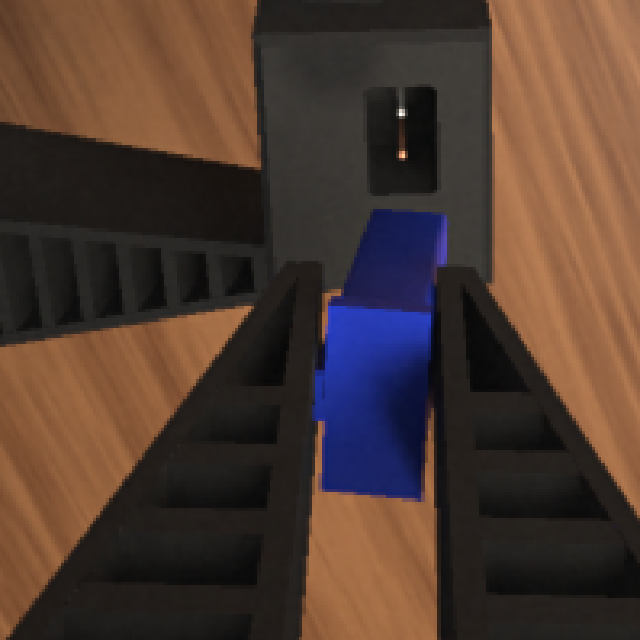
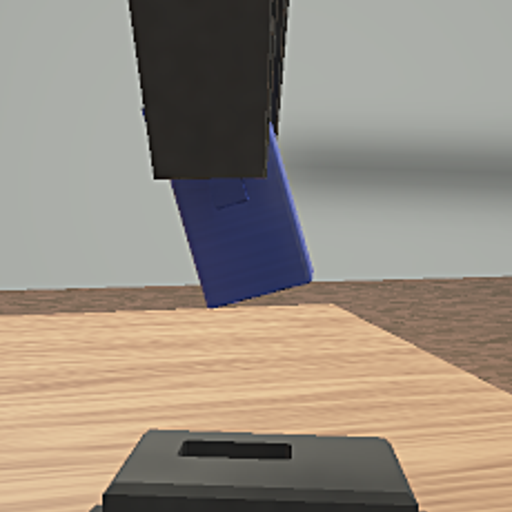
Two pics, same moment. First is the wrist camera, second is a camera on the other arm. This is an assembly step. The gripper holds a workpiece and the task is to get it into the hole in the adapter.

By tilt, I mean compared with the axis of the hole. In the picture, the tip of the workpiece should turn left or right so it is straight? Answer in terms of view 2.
left
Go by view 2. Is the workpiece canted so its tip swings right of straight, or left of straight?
Right
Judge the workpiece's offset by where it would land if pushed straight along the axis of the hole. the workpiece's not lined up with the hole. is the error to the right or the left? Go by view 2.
to the right
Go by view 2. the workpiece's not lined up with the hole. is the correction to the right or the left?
to the left
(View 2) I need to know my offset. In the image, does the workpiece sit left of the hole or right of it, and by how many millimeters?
Right of it, 3.0 mm
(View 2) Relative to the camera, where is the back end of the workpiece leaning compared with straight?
Toward the camera
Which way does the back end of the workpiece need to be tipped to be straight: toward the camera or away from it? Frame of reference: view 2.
The back end needs to be tipped away from the camera.
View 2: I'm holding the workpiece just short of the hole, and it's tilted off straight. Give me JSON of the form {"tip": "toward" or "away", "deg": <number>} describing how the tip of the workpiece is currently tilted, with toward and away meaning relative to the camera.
{"tip": "away", "deg": 6}
